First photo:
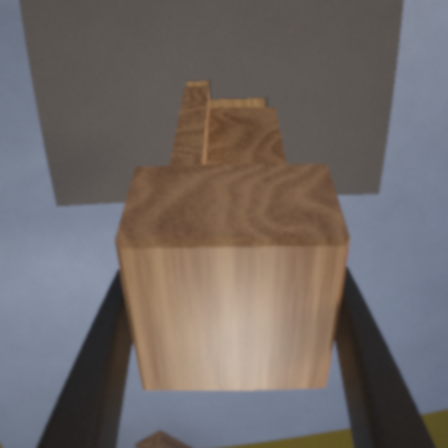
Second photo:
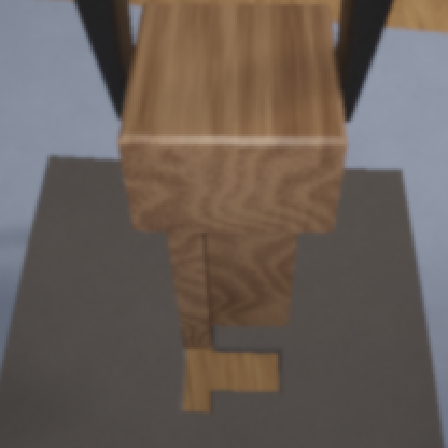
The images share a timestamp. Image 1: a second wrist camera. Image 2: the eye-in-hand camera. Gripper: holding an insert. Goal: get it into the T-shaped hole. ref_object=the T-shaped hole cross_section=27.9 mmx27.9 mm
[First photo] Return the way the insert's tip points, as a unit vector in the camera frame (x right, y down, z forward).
[0.00, -0.63, 0.78]
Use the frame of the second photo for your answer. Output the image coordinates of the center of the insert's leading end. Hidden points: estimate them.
[236, 305]
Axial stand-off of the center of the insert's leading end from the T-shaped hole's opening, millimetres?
25.6 mm
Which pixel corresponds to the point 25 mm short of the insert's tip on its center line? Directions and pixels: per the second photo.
[236, 256]
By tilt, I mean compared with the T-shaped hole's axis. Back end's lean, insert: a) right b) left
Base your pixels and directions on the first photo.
b
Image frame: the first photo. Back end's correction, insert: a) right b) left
a
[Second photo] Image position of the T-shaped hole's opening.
[232, 369]
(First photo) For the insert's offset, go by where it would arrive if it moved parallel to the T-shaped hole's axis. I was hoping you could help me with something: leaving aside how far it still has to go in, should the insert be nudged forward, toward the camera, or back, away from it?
back
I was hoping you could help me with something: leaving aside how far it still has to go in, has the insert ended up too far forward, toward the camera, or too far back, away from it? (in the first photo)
forward
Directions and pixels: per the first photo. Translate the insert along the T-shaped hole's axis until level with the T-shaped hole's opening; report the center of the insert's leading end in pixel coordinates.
[227, 97]
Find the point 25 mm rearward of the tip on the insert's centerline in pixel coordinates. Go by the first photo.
[231, 162]
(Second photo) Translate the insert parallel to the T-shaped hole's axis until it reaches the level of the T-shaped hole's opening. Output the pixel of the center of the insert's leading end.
[233, 346]
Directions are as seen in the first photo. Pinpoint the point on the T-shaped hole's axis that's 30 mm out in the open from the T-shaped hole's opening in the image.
[231, 154]
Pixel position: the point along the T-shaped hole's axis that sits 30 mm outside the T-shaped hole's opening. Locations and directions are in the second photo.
[235, 322]
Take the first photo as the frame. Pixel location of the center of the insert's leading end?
[230, 126]
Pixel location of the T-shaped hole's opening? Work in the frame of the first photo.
[227, 117]
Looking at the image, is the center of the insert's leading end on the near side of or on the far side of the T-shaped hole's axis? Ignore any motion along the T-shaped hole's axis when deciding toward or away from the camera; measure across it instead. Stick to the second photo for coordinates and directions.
Far side
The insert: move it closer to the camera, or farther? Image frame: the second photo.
Closer
